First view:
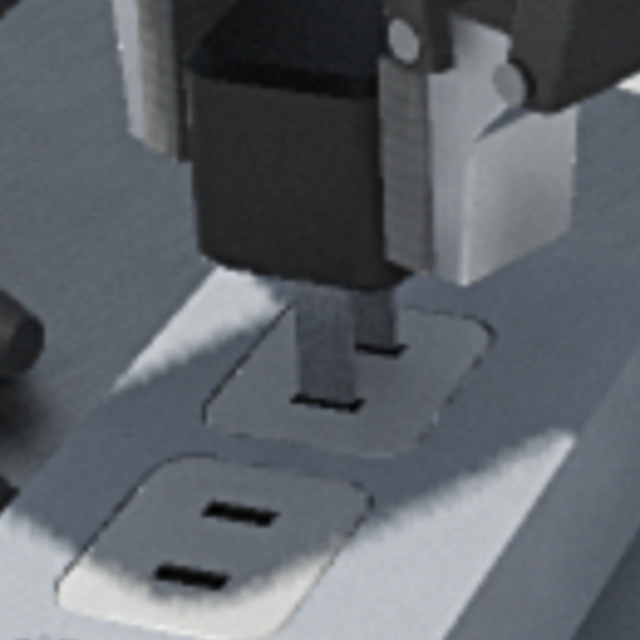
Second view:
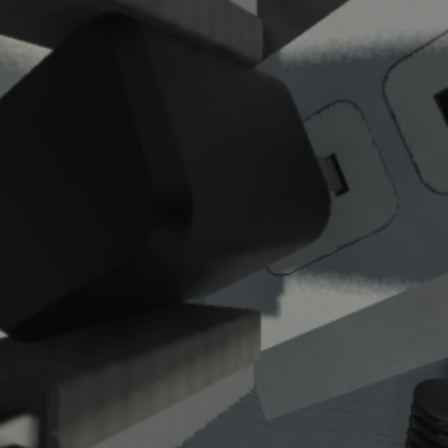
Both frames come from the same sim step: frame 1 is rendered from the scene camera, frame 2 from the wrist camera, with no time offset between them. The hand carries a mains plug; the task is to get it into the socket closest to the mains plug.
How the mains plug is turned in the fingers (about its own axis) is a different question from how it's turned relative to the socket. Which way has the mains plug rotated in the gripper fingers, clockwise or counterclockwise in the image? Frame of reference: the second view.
Counterclockwise
